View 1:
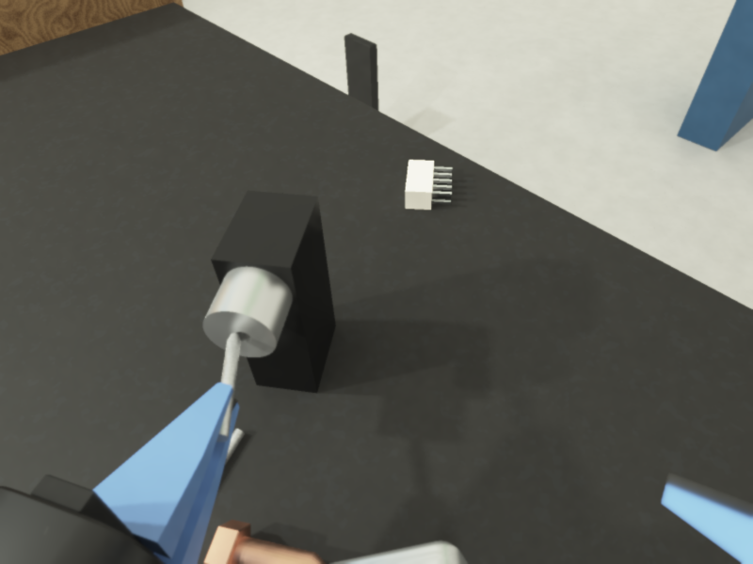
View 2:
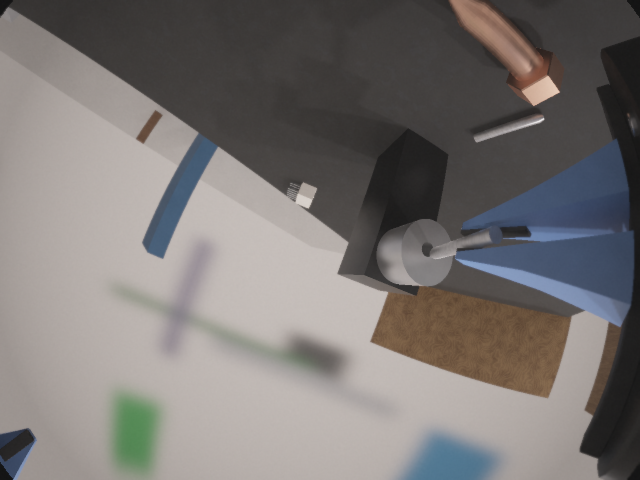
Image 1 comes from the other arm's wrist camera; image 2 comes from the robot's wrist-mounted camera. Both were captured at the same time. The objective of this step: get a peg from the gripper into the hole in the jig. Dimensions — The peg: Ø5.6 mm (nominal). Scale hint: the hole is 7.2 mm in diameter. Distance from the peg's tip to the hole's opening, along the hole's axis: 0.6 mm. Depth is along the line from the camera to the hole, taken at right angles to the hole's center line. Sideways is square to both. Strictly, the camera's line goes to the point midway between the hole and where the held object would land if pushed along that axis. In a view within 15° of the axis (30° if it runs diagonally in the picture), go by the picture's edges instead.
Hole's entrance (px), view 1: (243, 337)
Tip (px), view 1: (234, 335)
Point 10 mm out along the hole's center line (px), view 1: (235, 356)
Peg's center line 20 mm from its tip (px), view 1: (229, 373)
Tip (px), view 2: (432, 254)
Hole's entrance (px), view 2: (427, 249)
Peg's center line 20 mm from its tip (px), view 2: (452, 248)
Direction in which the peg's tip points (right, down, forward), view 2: [0.03, 0.17, 0.98]
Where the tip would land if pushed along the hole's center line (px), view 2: (431, 254)
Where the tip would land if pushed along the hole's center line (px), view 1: (235, 334)
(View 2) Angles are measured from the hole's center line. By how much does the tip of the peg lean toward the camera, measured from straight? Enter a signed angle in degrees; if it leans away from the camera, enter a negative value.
-14°
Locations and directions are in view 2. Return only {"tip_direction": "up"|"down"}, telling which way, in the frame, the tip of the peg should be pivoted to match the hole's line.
{"tip_direction": "up"}
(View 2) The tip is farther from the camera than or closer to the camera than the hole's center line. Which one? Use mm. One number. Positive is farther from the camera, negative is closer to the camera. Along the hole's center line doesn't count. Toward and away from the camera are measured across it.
2.3
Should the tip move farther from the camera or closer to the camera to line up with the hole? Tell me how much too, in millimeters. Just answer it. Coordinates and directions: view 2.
2.3 mm closer
